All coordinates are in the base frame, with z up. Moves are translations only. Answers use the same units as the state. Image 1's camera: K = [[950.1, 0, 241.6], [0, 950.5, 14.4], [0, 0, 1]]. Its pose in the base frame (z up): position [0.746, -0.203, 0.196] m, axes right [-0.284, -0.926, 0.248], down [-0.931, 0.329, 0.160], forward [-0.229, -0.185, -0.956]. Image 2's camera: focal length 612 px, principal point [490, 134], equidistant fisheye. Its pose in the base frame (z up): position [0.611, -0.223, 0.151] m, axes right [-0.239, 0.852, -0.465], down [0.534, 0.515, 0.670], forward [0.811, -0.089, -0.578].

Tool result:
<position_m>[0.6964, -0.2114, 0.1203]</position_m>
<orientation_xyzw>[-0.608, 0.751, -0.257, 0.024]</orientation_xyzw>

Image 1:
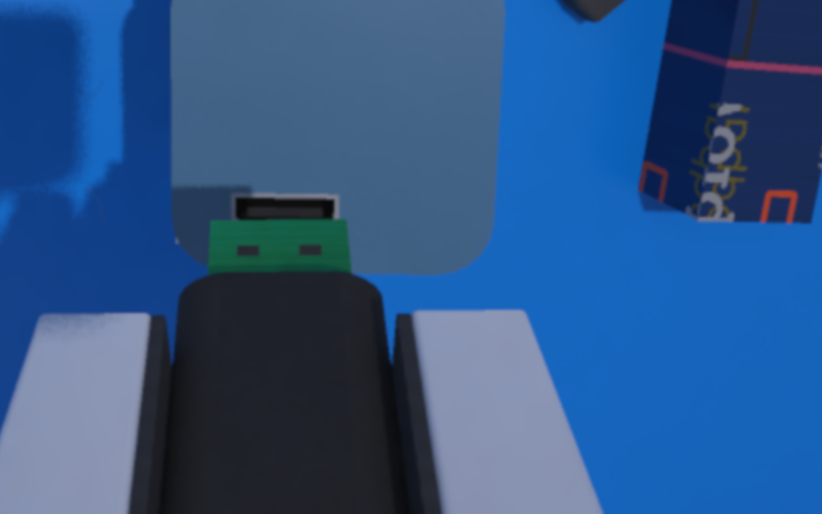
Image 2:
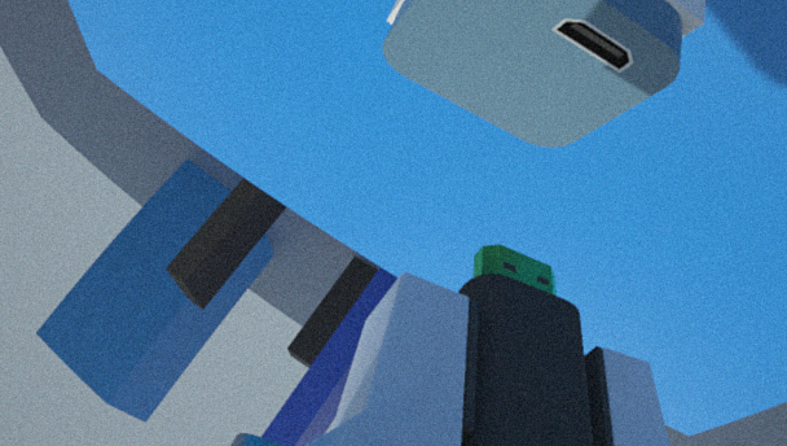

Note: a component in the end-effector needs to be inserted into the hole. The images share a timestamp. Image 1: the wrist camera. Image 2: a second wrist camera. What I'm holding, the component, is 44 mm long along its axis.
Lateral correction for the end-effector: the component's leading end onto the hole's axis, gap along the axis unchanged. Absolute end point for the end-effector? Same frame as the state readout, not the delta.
[0.6837, -0.2090, 0.1207]
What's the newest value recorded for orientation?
[-0.608, 0.751, -0.257, 0.024]
